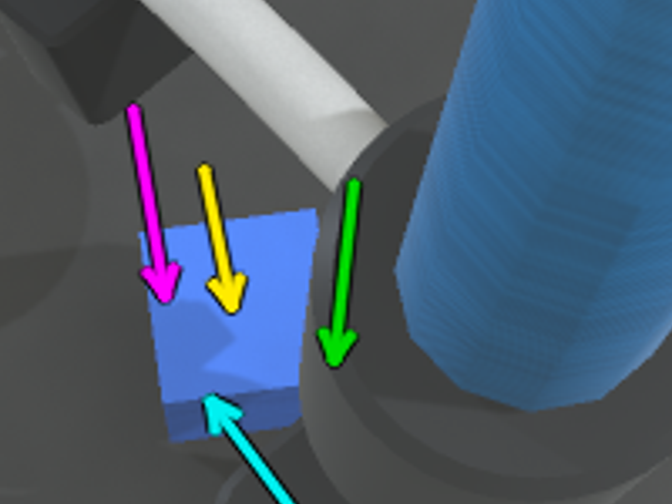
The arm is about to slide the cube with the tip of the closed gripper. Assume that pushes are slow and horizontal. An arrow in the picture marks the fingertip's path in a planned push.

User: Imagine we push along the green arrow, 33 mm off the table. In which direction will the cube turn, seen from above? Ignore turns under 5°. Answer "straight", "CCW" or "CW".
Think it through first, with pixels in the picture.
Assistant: The push goes from (354, 183) to (334, 360).
In the picture, it goes mostly down.
The center of mass is at (240, 330). Projected to the push's height, it's at (239, 320).
The push's line passes right of the center of mass.
Pushing down, right of the center of mass, turns it clockwise.
Answer: CW
